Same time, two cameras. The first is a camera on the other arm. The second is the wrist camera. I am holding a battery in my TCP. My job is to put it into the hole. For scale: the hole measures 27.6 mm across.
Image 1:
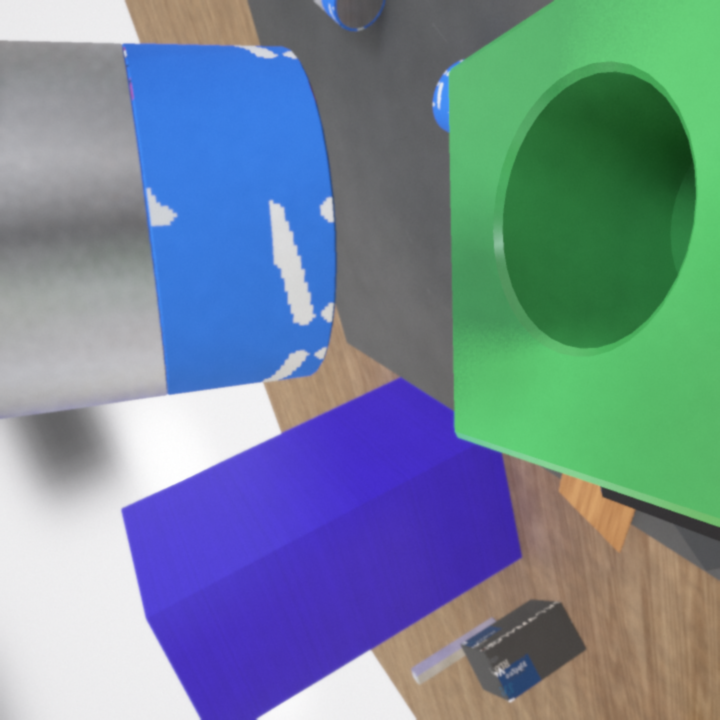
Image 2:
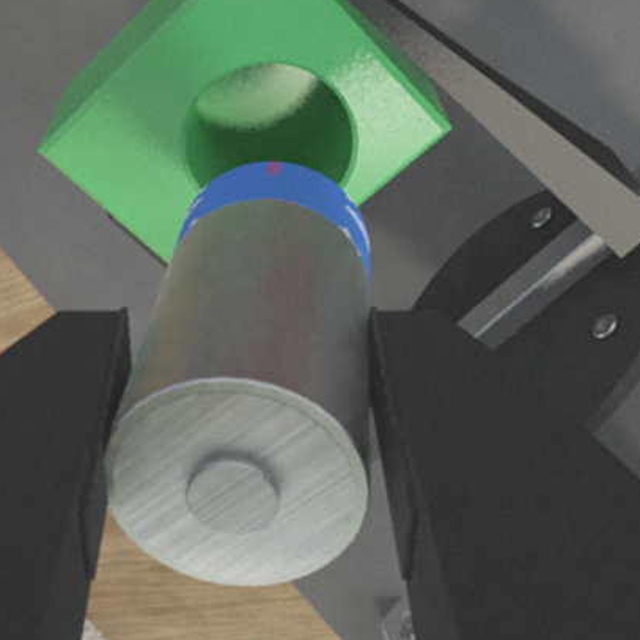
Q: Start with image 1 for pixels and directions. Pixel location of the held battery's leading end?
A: (292, 220)

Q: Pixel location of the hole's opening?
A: (574, 215)

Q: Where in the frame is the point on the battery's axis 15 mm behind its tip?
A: (99, 232)

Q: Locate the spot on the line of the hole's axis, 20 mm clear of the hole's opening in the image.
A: (402, 211)

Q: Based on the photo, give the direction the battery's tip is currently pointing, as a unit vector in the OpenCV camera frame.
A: [0.94, -0.13, 0.31]

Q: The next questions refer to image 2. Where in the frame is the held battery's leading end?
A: (274, 247)

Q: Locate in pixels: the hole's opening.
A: (269, 147)

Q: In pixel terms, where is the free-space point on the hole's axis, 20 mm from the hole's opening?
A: (271, 200)

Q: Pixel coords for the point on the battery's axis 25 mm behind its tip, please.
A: (257, 347)

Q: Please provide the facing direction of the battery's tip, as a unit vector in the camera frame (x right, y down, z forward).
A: [0.10, -0.50, 0.86]

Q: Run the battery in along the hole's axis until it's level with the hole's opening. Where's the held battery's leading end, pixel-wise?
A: (270, 158)

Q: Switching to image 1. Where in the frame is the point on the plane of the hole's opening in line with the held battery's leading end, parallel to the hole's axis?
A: (585, 226)

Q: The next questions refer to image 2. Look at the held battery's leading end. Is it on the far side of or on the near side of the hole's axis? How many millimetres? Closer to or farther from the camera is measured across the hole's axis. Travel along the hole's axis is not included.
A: 2 mm to the far side

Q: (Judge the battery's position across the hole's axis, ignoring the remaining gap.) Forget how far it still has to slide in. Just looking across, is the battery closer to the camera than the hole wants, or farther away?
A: farther away

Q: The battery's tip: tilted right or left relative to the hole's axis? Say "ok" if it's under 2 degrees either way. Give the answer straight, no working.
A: Right

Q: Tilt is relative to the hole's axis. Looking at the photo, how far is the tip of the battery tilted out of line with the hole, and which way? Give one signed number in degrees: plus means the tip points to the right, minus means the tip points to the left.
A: 6°

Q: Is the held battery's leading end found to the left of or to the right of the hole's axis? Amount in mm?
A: 0 mm

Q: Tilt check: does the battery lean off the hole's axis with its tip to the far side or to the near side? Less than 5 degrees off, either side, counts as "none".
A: none
